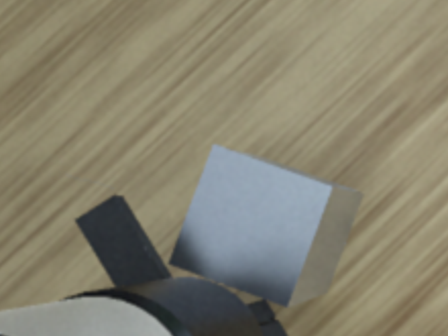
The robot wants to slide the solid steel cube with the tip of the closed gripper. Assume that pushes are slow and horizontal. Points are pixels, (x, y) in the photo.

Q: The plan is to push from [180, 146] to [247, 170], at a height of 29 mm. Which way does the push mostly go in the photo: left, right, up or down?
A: right

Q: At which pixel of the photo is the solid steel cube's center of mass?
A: [275, 225]

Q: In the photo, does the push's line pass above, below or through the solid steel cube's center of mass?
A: Above it

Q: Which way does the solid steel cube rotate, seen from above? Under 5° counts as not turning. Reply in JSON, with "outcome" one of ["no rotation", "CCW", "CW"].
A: {"outcome": "CW"}
